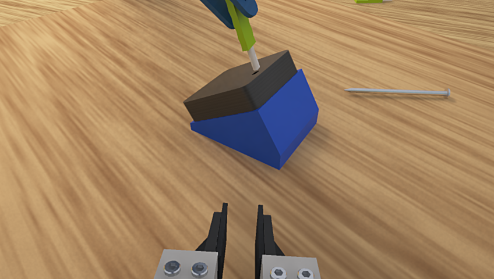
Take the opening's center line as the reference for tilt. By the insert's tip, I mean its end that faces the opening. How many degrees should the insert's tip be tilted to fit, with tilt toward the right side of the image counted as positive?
6.6°

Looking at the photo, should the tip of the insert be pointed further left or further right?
It should be pointed further right.

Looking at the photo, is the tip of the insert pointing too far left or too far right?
It's pointing too far left.

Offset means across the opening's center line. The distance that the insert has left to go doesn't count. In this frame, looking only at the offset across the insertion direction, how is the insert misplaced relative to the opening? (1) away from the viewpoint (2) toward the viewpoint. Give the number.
2

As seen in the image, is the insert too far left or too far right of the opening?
Too far right

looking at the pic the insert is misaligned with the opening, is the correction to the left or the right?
to the left

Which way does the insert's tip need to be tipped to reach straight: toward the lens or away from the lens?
Toward the lens, by 13.6°.

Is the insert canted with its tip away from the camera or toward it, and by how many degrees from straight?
Tip away from the camera, 13.6°

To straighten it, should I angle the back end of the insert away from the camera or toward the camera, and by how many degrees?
Away from the camera, 13.6 degrees
